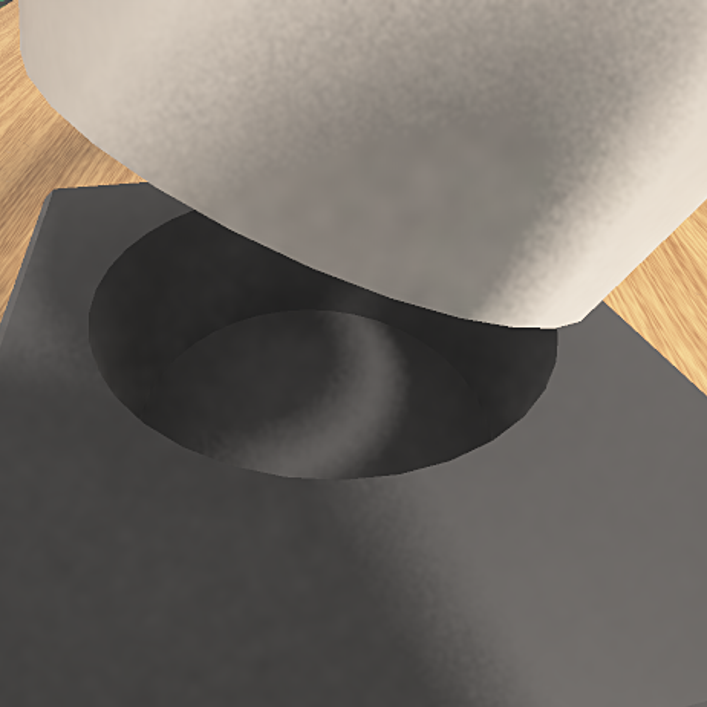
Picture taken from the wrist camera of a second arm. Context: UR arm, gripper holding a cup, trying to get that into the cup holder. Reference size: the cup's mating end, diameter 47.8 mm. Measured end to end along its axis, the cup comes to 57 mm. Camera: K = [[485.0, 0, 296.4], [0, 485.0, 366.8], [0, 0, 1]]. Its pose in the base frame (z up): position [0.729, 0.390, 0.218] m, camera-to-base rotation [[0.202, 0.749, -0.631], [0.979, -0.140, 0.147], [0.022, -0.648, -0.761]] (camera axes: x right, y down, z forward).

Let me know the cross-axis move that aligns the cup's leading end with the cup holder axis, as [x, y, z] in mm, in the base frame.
[-2.8, -0.2, -0.3]

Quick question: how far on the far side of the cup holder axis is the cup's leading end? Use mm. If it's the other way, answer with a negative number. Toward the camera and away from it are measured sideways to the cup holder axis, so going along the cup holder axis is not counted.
-3

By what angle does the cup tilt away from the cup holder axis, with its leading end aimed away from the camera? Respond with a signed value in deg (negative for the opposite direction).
-7

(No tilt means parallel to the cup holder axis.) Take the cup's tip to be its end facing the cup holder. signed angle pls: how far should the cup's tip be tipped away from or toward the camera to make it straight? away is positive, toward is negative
+7°

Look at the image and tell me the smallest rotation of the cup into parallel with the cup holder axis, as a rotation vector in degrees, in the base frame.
[21, 0, 2]

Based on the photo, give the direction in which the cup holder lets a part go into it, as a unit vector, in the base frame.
[0.09, -0.01, -1.00]

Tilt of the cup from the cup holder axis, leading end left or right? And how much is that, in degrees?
20 degrees left

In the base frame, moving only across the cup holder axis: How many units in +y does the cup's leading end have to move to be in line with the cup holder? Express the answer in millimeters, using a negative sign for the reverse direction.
0
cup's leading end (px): (339, 149)
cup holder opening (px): (320, 287)
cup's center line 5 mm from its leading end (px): (365, 87)
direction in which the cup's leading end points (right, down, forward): [-0.37, 0.72, 0.59]
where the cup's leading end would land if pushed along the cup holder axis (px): (328, 302)
